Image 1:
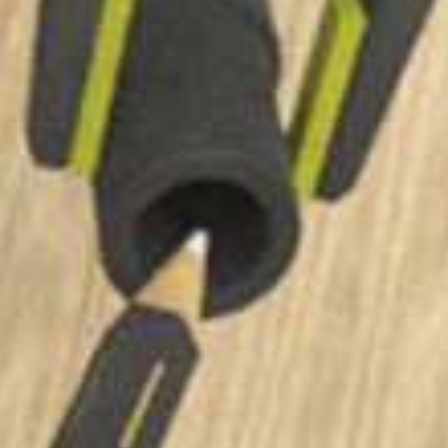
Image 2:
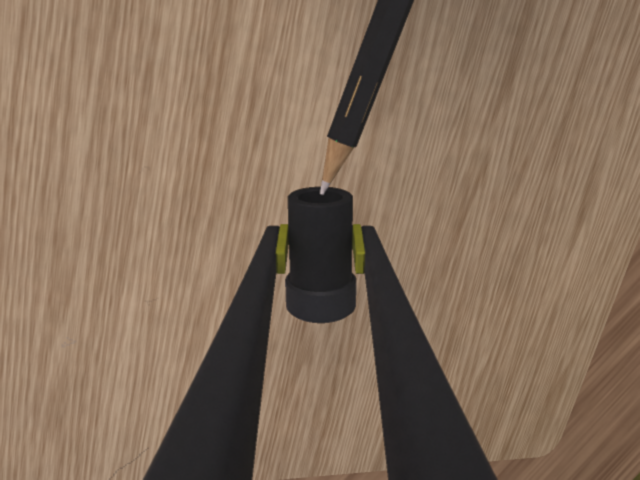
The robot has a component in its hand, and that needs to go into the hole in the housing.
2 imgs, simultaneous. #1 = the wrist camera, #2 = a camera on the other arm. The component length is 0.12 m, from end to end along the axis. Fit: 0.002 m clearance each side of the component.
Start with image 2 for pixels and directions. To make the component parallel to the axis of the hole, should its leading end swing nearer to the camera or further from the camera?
further
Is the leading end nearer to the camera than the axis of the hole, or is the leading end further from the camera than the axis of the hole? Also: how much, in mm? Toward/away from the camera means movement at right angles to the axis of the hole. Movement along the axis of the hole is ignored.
1.2 mm nearer
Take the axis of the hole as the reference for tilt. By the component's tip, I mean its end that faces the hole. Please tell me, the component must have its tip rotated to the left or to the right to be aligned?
To the right.
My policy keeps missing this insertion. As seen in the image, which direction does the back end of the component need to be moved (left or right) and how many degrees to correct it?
Left, 20.9 degrees
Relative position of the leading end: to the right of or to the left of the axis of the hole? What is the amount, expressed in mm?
0.4 mm right
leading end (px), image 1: (200, 236)
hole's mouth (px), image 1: (200, 242)
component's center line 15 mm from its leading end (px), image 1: (156, 334)
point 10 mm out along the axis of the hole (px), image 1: (212, 308)
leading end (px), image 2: (321, 194)
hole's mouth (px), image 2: (320, 195)
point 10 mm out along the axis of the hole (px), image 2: (320, 162)
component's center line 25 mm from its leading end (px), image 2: (353, 112)
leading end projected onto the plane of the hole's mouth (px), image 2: (321, 196)
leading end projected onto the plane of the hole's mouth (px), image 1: (199, 230)
